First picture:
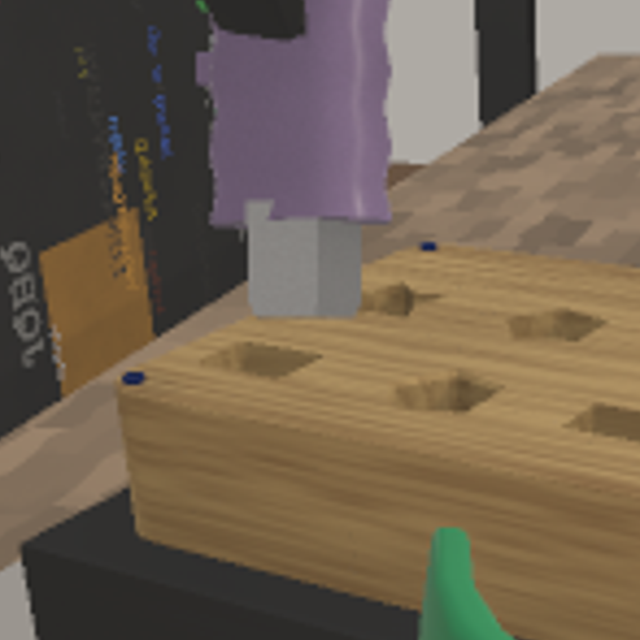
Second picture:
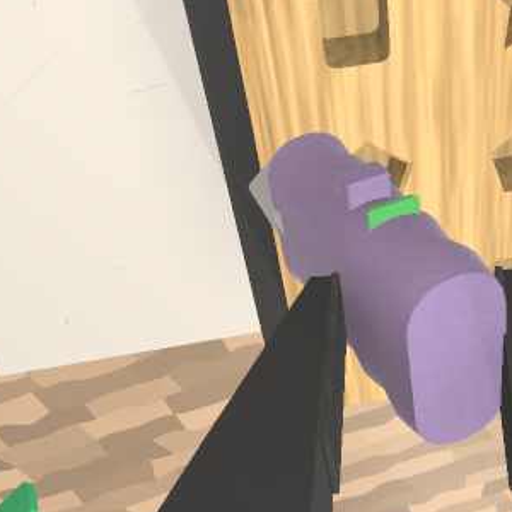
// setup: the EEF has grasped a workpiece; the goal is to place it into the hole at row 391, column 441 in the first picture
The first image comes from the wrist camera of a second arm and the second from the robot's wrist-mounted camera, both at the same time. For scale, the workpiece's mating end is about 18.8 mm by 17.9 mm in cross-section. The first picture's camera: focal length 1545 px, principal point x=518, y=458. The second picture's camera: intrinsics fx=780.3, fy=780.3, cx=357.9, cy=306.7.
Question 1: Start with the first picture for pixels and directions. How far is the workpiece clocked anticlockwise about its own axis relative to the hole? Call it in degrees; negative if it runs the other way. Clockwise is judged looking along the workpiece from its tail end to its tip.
0
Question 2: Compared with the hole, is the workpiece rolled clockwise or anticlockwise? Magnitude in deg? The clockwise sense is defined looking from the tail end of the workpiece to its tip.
0°
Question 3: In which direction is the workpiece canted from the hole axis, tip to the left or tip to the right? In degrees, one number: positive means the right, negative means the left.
-4
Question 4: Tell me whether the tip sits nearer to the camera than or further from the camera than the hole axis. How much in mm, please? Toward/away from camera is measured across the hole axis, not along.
Nearer, 5.9 mm
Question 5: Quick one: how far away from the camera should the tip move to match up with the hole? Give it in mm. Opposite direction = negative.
+5.9
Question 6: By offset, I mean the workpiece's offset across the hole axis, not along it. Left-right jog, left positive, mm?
-22.3 mm
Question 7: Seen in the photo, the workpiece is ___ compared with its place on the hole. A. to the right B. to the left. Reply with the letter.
B
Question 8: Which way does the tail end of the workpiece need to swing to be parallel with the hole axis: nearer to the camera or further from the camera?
Nearer
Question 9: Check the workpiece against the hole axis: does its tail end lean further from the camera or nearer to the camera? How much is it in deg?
Further, 19°
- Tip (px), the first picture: x=300, y=317
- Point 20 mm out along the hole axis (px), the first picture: x=434, y=279
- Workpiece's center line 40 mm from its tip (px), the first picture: x=298, y=68
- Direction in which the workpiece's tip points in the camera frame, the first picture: [0.00, 1.00, 0.07]
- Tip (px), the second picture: x=289, y=183
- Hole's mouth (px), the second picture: x=368, y=182
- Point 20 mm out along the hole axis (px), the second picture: x=382, y=233
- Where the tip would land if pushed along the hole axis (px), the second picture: x=284, y=141
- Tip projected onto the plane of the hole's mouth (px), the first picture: x=310, y=413
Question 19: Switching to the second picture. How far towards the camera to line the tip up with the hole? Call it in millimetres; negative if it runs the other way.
-15.4
